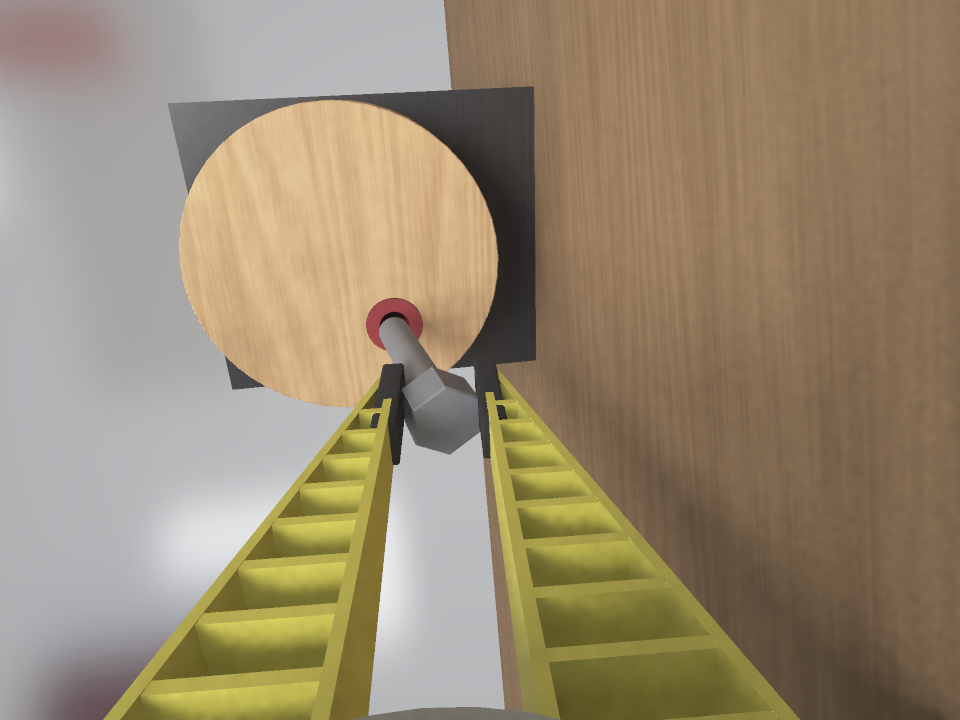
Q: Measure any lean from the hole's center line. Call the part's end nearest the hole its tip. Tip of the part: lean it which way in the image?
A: Right
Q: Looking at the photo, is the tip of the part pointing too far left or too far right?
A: It's pointing too far left.
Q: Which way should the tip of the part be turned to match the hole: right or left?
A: Right
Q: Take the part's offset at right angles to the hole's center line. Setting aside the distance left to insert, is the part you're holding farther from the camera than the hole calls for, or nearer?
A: Nearer
